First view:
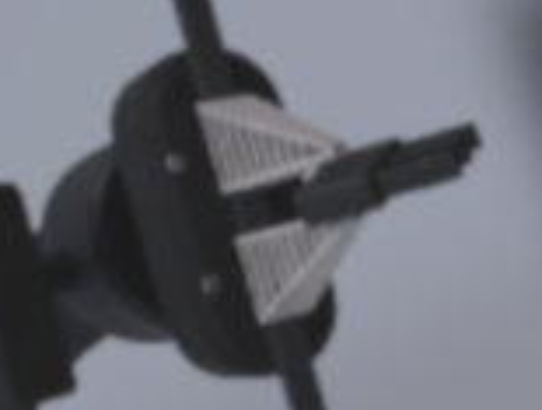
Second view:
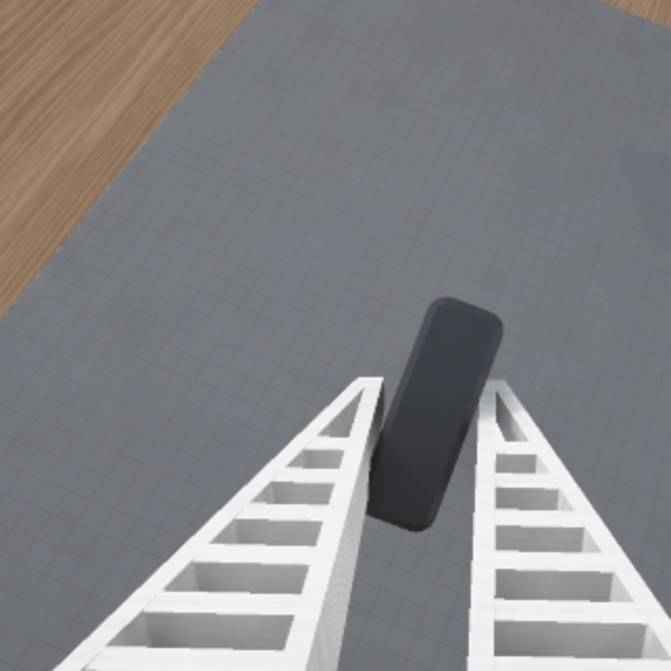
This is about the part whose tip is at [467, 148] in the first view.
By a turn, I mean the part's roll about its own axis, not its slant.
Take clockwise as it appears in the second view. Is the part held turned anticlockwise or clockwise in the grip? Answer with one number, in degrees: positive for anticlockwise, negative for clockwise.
-19
